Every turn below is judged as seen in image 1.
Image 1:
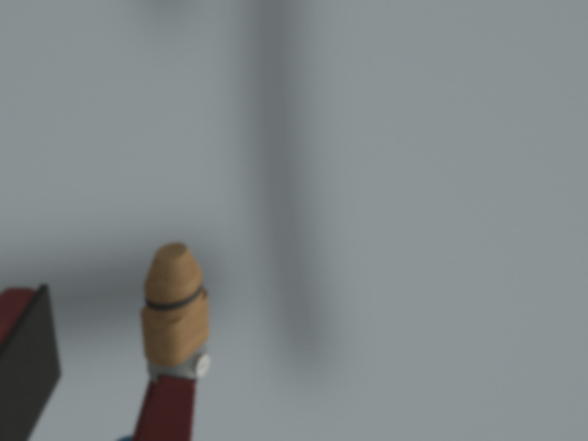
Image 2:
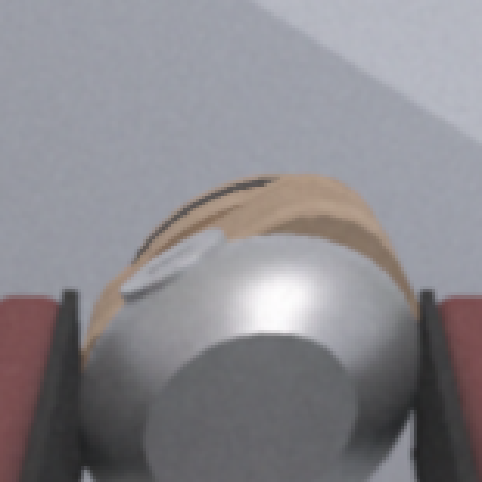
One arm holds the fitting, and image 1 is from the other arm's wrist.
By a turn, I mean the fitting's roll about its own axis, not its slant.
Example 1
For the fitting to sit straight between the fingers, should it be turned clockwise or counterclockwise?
Counterclockwise
